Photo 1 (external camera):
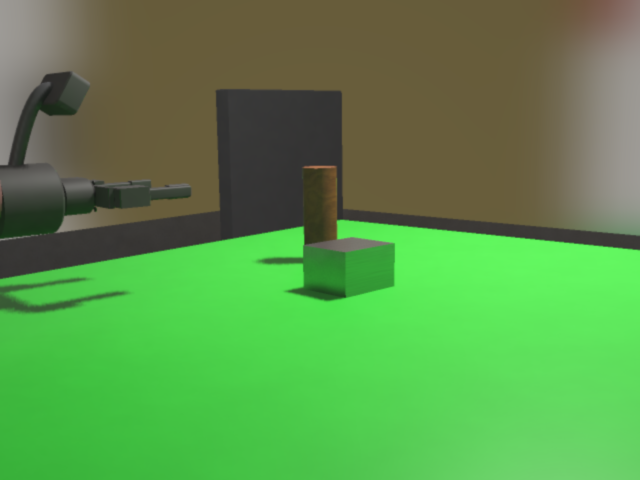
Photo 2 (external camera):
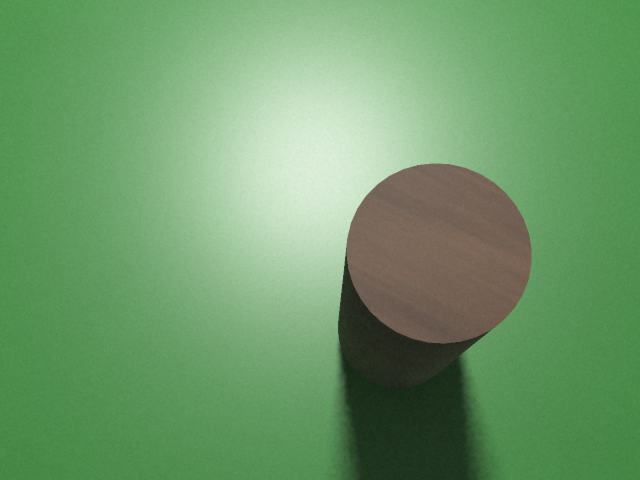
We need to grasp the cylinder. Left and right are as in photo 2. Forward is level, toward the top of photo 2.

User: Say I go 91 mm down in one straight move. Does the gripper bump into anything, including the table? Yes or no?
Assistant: Yes
